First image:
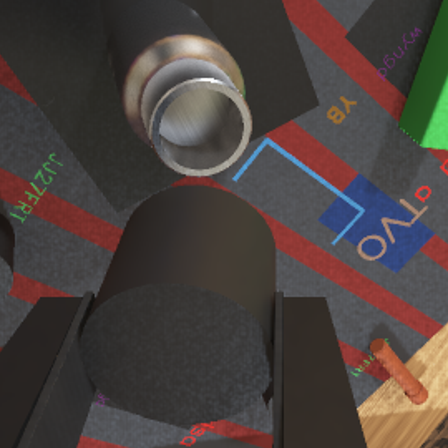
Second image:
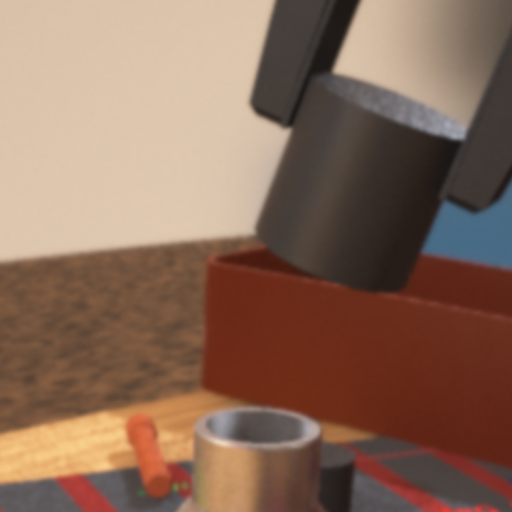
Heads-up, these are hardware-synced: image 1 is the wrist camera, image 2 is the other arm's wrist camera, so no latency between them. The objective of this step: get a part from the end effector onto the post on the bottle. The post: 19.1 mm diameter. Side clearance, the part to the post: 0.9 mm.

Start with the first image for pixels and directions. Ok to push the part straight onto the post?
Not yet. Tilt the part's rear end 17° right and 7° away from the camera, pivoting on its leading end. Move the part 0.009 m right and 0.007 m towards the camera. Then push it straight on.
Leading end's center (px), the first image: (200, 252)
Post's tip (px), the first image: (202, 131)
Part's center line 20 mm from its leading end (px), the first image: (183, 337)
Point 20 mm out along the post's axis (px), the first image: (229, 182)
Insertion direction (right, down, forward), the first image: [-0.31, -0.59, 0.74]
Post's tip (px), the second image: (258, 426)
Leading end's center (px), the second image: (330, 255)
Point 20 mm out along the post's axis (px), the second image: (266, 294)
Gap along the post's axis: 0.025 m
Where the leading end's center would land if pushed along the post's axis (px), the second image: (319, 417)
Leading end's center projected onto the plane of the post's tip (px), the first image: (172, 179)
